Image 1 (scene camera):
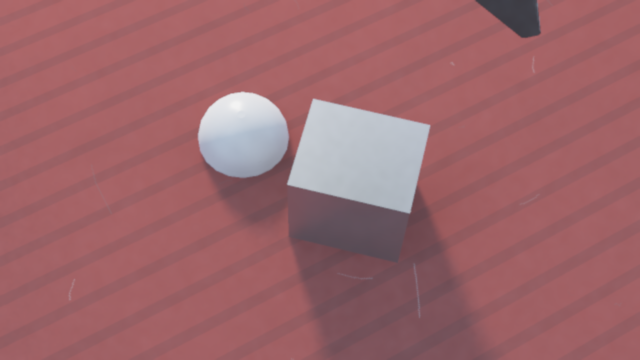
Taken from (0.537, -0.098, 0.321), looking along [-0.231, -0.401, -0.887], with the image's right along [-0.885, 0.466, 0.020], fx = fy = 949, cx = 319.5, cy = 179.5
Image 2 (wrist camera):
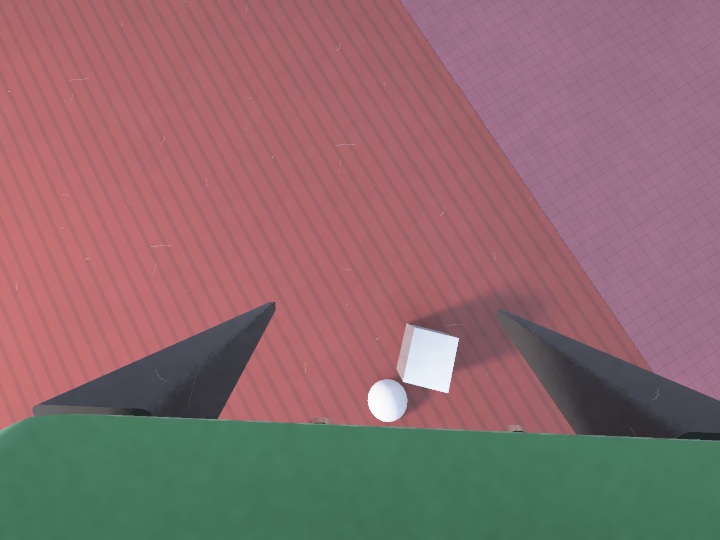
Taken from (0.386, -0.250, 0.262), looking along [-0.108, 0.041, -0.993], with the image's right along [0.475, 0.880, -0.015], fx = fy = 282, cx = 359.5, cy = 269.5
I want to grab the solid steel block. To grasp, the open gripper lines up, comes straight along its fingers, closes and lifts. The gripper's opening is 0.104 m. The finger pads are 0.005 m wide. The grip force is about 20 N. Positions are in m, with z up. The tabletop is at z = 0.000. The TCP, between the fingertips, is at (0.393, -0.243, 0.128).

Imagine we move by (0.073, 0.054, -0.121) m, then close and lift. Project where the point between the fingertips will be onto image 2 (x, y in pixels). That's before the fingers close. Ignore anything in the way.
(469, 350)

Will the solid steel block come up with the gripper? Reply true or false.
false

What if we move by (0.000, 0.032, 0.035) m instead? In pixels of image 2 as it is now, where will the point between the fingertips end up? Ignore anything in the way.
(472, 268)

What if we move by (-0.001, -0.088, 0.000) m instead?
(216, 399)
